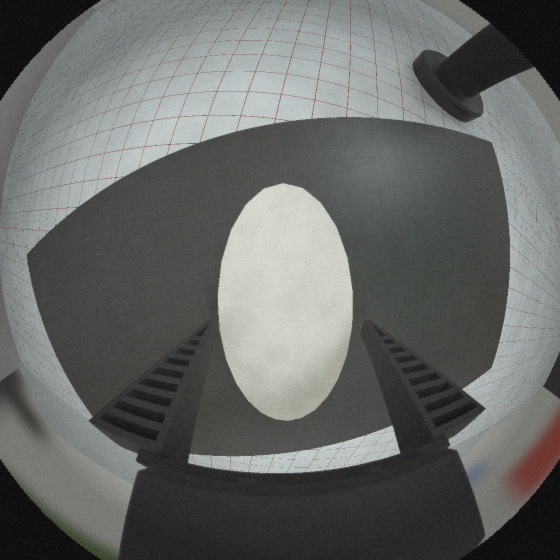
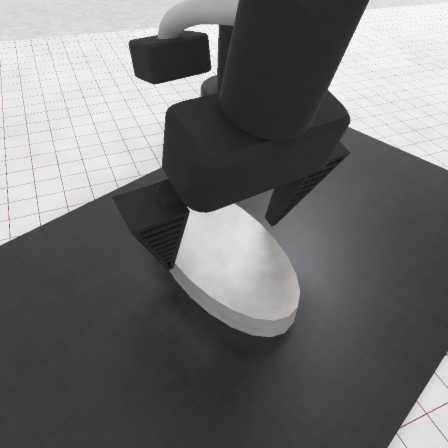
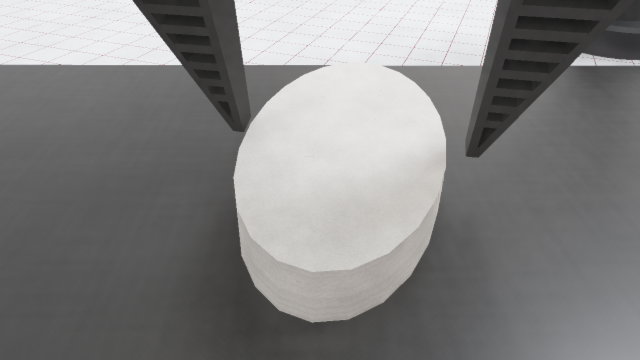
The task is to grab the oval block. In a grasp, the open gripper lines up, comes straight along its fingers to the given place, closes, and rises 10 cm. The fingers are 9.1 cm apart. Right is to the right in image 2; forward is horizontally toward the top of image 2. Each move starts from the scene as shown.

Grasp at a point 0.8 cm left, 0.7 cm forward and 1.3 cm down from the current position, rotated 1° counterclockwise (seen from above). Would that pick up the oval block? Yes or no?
Yes

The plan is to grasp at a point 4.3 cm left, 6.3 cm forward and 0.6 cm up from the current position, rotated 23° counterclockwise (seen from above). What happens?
The fingers miss it, and close on air.

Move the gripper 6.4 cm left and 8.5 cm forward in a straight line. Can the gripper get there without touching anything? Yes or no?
Yes

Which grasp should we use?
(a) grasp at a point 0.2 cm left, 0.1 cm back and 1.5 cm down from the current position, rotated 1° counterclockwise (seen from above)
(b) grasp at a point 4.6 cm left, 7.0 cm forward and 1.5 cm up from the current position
(a)

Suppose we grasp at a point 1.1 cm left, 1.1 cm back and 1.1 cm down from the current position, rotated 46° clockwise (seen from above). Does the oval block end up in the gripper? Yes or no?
No

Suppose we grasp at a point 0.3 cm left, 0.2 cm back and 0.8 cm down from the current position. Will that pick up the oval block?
Yes.

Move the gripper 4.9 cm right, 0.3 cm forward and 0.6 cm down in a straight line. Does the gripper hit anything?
Yes.

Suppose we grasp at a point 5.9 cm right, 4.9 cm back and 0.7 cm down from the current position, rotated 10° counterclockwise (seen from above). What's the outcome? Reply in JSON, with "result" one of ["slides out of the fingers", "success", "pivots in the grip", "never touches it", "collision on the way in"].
{"result": "slides out of the fingers"}

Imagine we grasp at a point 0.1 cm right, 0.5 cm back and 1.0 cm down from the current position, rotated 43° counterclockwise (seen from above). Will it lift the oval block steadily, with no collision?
No
